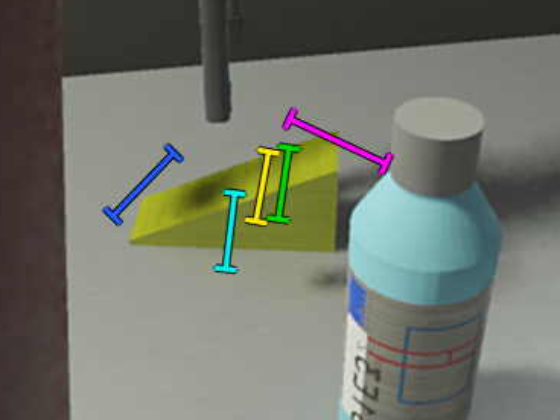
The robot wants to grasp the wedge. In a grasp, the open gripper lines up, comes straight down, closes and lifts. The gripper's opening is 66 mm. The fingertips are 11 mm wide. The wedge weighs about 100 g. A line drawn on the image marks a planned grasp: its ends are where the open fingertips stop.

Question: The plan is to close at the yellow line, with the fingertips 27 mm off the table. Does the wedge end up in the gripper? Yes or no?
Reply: Yes
